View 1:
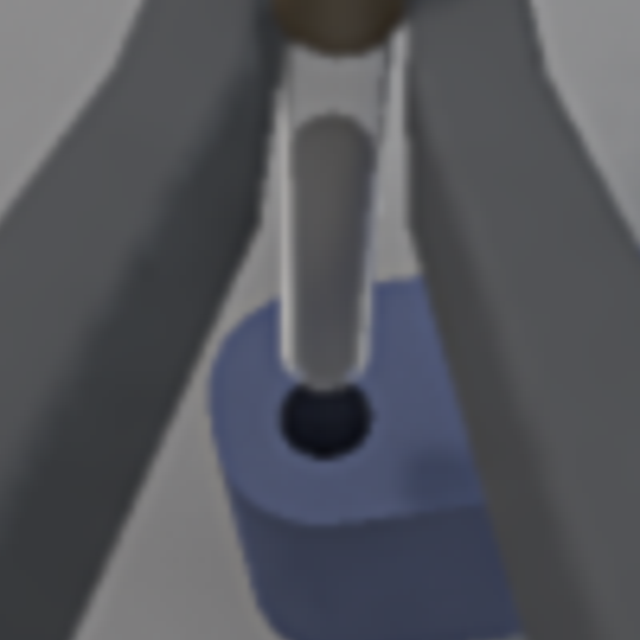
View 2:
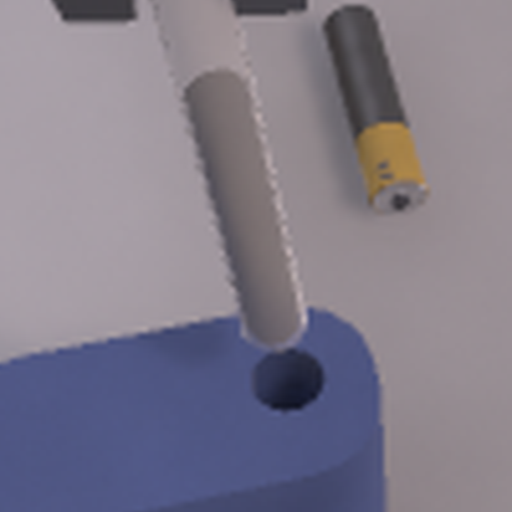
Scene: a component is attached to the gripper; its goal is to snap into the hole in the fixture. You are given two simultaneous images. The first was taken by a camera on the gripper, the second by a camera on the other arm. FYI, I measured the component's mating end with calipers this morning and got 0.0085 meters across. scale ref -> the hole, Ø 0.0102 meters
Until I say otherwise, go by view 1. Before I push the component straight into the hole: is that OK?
Not yet. Swing the component's back end 4° left and 4° to the far side, pivoting on its tip. Move the component 0.8 mm left and 0.6 mm to the near side. Then guide it straight in.
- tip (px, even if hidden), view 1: (324, 355)
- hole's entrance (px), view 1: (325, 417)
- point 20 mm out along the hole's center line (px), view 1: (314, 334)
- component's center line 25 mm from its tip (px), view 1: (329, 249)
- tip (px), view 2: (275, 328)
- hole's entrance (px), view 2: (287, 379)
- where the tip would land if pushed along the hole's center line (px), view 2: (282, 383)
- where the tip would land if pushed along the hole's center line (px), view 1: (331, 411)
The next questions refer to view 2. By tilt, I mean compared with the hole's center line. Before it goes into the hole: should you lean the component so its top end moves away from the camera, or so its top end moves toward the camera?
toward
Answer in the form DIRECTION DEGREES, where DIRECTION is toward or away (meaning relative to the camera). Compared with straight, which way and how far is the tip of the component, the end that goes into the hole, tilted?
toward 3
